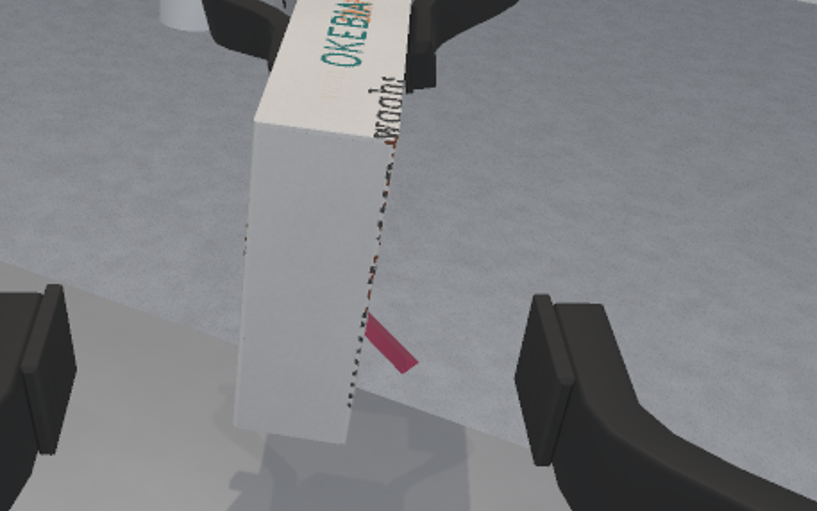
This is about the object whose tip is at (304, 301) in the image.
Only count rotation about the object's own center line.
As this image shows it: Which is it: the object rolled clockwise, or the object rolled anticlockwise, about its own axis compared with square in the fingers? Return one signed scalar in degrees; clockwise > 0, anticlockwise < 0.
15
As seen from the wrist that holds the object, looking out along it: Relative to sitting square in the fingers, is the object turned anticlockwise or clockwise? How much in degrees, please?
anticlockwise, 15 deg
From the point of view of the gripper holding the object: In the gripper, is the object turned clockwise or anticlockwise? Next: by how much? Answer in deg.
anticlockwise, 15 deg
